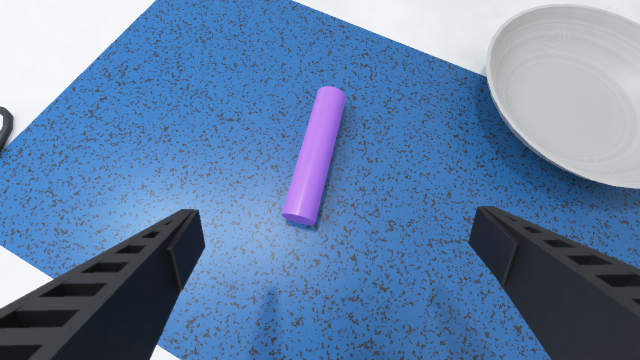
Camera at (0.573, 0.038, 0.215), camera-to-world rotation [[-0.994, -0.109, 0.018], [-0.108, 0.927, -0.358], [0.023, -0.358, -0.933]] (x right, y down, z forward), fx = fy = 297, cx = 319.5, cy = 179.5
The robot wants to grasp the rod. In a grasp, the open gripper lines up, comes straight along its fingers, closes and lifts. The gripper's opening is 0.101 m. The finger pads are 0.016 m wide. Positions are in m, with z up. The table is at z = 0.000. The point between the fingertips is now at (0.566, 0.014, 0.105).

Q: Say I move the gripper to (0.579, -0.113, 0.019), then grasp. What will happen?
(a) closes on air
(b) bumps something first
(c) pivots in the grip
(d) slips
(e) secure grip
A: e

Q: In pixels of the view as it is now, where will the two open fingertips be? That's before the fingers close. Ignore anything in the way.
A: (264, 91) and (391, 91)
